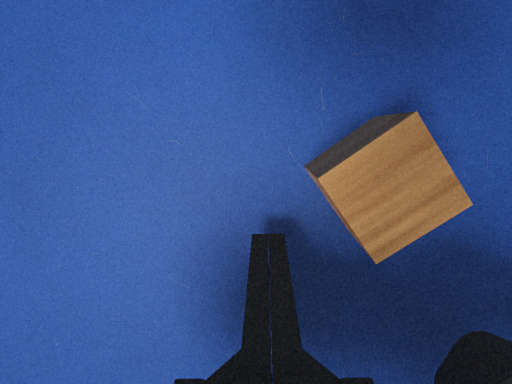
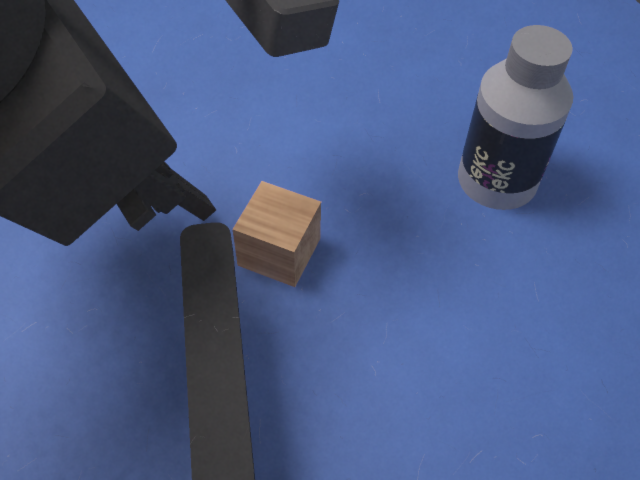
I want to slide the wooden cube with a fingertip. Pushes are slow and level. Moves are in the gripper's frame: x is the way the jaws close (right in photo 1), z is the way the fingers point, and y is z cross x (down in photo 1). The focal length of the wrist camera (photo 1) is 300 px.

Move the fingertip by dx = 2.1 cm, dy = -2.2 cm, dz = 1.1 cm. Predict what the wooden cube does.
It slides, and turns clockwise by about 20° (seen from above).
